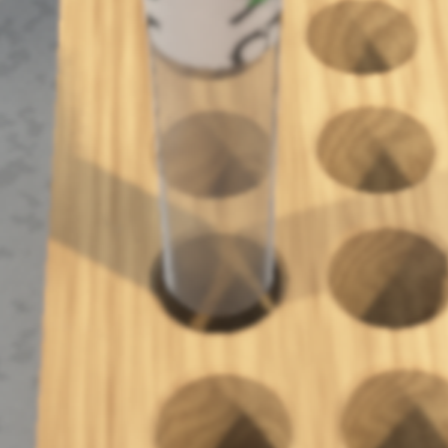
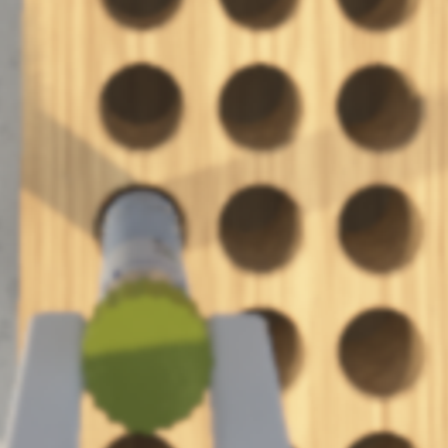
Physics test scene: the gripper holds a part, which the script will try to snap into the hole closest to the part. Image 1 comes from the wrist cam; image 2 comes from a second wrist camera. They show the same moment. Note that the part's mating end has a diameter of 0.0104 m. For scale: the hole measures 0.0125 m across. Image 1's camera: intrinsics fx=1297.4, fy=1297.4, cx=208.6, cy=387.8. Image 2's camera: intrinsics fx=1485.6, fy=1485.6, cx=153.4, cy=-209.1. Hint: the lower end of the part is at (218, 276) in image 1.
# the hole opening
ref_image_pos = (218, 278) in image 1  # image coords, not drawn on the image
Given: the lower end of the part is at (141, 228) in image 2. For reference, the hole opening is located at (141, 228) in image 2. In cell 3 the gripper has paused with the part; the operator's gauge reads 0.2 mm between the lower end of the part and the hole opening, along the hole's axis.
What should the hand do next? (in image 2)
It's lined up and straight, so guide it straight in.
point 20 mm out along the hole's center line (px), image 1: (215, 134)
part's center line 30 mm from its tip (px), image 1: (214, 41)
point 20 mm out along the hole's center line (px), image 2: (142, 260)
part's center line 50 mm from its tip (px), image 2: (145, 322)
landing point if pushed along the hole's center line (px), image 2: (141, 227)
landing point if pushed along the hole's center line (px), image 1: (218, 277)
